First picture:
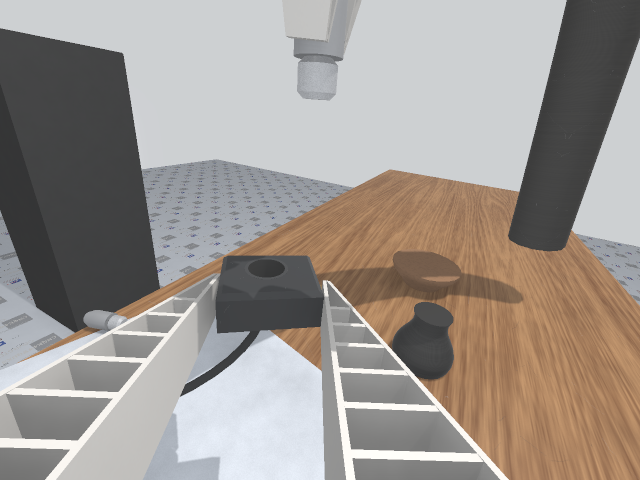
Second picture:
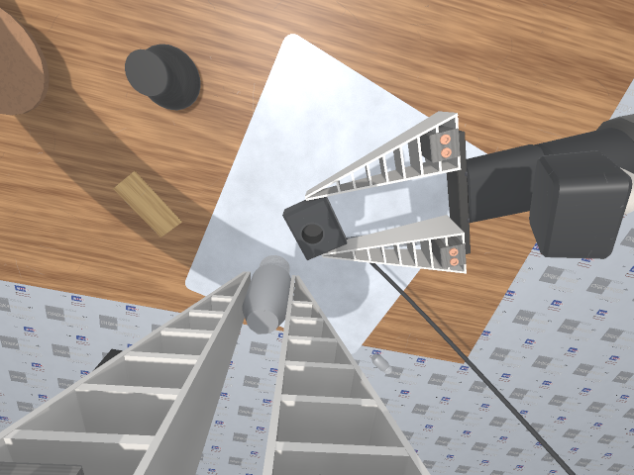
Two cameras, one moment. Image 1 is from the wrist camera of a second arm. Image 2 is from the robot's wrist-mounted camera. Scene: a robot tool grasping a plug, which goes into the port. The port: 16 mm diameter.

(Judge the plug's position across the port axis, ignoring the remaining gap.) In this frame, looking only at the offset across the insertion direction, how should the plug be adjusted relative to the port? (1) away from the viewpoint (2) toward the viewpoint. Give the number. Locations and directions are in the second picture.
1
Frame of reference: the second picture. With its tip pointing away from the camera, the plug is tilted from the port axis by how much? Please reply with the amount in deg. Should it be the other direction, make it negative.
-2
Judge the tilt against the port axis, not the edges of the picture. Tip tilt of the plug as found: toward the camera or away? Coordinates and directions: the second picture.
As found, the tip is tilted 2° toward the camera.
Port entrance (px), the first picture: (266, 268)
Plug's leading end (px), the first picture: (316, 99)
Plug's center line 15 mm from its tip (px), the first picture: (318, 54)
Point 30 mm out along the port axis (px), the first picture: (268, 203)
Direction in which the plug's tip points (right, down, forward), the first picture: [-0.06, 0.91, 0.41]
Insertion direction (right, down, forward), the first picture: [-0.10, 0.91, 0.41]
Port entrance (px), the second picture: (312, 234)
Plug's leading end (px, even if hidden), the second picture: (275, 266)
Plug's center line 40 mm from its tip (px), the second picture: (263, 319)
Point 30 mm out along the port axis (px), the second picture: (311, 251)
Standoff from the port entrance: 69.7 mm
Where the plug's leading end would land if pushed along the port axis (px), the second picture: (287, 219)
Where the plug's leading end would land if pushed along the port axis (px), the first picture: (302, 255)
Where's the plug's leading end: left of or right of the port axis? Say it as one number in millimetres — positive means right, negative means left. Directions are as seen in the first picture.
16.2
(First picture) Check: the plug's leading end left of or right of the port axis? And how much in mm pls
Right, 16.2 mm
